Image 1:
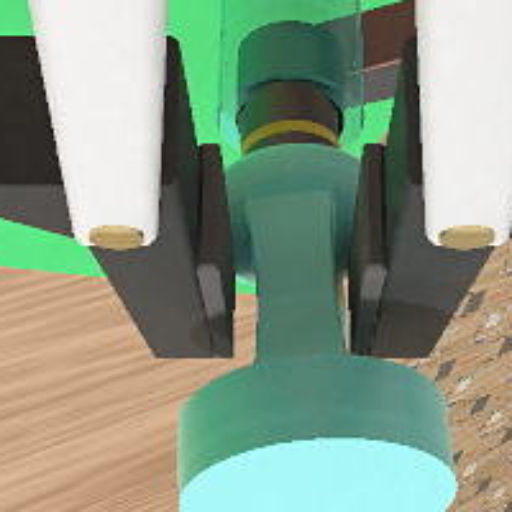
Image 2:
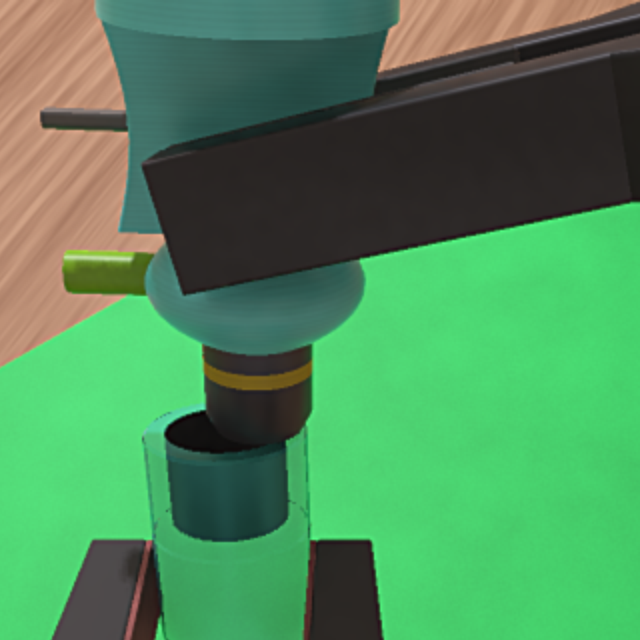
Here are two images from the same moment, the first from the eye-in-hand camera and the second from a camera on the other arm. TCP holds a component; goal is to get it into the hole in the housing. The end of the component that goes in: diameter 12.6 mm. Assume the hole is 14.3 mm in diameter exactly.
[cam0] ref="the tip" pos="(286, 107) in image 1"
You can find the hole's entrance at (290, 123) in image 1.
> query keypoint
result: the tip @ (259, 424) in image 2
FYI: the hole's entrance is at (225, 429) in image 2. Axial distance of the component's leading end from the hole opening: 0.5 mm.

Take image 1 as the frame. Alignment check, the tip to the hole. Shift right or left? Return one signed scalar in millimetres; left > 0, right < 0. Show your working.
Tip at (286, 107), hole at (290, 123)
Gap along the axis ≈ 0.5 mm
Pushed straight in, it lands at (286, 104)
Its miss has a component of 3.6 px left
Scale that way ≈ 7.68 px/mm
Offset = 3.6 / 7.68 = 0.5 mm
Answer: -0.5

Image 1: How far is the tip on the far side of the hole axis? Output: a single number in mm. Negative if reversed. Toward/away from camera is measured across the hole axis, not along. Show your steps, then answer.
Image 1: tip at (286, 107), hole at (290, 123)
Image 2: tip at (259, 424), hole at (225, 429)
Let g be the gap along the axis, d the offset away from image 1's camera, and s the offset to the right in image 1
s ≈ -0.5 mm
In image 1 it looks -2.1 mm out along the axis: 0.79 g + 0.61 d = -2.1
In image 2 it looks 4.1 mm across the axis (right is positive): -0.97 d - 0.25 s = 4.1
Solving: g = 0.5 mm, d = -4.1 mm
Answer: -4.1

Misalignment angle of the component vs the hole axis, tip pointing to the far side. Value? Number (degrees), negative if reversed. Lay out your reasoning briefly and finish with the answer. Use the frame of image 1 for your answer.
Tip at (286, 107)
50 mm back along its center line: (315, 460)
If it were straight, that would be at (286, 468)
The difference has a component of 7.2 px to the near side
At about 3.56 px/mm, that's 7.2 / 3.56 = 2.0 mm
Its tail end leans asin(2.0 / 50) = 2° that way, so its tip points to the far side
Answer: 2

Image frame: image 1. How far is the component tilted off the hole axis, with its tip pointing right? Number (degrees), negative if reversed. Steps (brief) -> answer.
Tip at (286, 107)
50 mm back along its center line: (315, 460)
If it were straight, that would be at (286, 468)
The difference has a component of 29.0 px right
At about 9.13 px/mm, that's 29.0 / 9.13 = 3.2 mm
Its tail end leans asin(3.2 / 50) = 4° that way, so its tip points left
Answer: -4
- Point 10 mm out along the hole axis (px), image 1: (290, 186)
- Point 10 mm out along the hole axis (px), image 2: (219, 348)
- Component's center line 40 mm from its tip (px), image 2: (251, 69)
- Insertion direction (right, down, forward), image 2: [0.00, 0.89, 0.45]
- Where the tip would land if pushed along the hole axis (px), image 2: (260, 429)
